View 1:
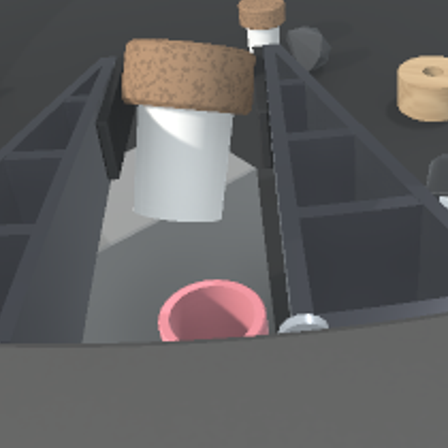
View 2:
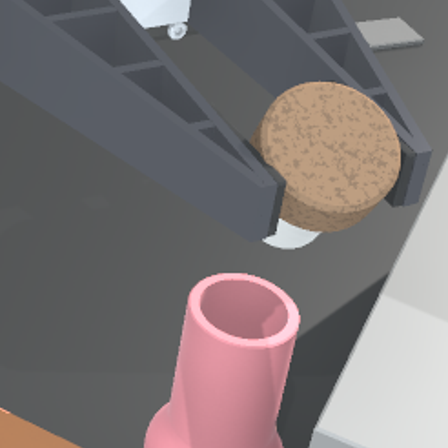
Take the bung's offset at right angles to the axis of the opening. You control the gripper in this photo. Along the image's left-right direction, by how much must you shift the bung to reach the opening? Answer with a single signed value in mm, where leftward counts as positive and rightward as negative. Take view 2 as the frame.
+4 mm
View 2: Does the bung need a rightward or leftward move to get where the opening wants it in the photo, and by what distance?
Leftward, 4 mm
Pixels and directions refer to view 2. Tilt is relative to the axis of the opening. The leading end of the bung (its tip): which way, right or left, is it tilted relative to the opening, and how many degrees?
Left, 11°
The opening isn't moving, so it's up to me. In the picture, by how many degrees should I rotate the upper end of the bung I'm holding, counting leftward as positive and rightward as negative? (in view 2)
11°
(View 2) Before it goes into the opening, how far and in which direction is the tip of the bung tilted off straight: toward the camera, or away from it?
30° away from the camera
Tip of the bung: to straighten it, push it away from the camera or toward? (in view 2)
Toward
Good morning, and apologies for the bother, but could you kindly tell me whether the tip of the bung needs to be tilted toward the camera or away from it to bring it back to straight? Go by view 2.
Toward
